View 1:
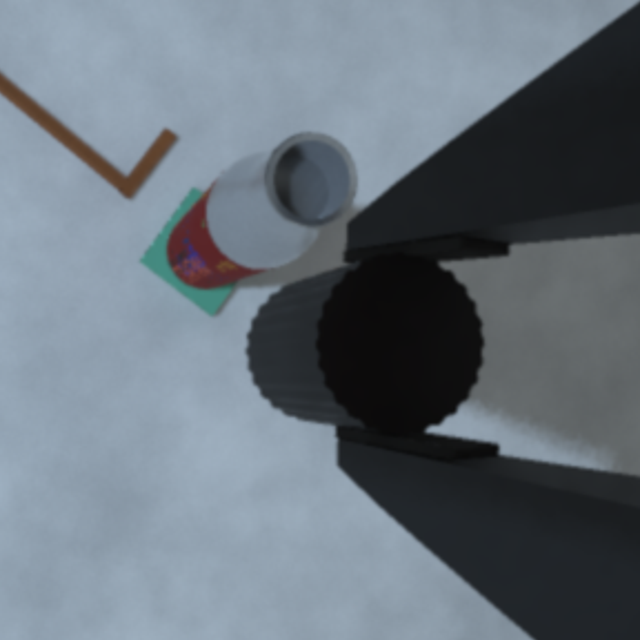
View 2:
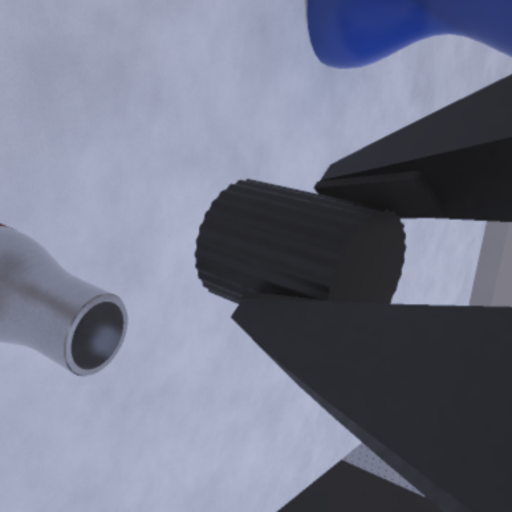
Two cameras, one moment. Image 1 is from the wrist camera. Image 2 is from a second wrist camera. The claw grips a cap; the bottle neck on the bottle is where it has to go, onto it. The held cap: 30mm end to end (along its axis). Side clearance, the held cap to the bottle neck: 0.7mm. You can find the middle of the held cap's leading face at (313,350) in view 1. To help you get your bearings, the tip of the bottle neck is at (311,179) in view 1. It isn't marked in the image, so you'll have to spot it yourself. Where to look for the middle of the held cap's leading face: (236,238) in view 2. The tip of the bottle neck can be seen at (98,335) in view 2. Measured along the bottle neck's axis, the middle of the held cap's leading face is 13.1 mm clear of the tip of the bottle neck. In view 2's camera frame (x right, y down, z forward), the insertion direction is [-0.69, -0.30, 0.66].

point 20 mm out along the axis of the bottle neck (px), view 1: (350,154)
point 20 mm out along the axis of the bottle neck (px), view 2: (172,374)
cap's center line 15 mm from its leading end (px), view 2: (296,257)
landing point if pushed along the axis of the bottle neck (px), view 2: (187,223)
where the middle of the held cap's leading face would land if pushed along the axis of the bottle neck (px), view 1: (292,349)
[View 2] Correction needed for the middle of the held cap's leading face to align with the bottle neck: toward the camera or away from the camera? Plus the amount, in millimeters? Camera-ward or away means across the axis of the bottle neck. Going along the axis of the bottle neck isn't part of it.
14 mm toward
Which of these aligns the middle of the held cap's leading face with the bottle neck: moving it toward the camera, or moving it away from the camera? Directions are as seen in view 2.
toward
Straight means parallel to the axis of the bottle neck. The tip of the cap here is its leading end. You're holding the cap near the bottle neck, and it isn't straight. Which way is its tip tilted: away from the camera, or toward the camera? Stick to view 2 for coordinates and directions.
away
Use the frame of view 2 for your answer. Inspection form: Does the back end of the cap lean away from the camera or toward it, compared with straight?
The back end leans 6° toward the camera.
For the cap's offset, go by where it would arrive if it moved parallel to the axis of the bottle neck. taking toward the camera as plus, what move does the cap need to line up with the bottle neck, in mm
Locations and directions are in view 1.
-13 mm
